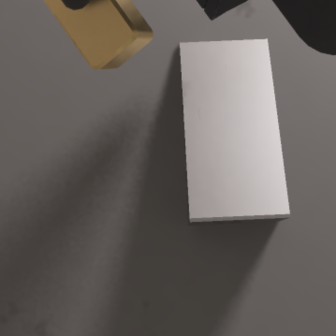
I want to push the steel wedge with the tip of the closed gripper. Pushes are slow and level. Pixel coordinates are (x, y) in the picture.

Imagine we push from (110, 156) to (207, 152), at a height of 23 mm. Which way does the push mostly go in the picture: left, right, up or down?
right

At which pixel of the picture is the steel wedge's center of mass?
(231, 154)

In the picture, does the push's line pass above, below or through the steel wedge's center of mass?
Through it

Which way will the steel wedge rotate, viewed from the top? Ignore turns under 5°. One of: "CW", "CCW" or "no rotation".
no rotation
